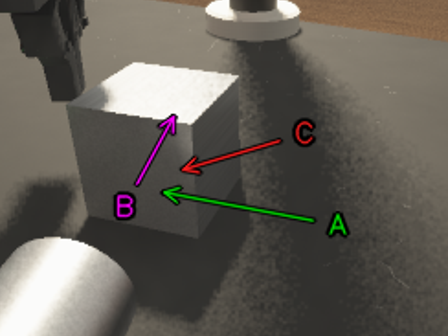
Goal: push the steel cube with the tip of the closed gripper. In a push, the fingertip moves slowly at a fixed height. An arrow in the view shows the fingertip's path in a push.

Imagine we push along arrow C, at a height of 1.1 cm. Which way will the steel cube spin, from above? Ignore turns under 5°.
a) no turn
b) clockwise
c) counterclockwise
b
